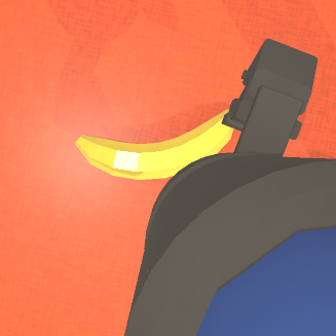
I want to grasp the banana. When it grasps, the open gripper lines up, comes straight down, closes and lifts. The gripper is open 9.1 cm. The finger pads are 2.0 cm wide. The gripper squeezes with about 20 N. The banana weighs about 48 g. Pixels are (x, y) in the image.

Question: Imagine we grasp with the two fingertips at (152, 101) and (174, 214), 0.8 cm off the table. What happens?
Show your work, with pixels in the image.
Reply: Way in: clear.
The fingers overlap it by 1.6 cm from their tips.
Width at the pads: 2.8 cm
Once gripped, the pads press on it head-on.
Weight: about 48 g
Center of mass: (160, 152), 0.6 cm horizontally from the middle of where it's gripped
The pads can hold that.
Answer: It's held firmly, and lifts cleanly.
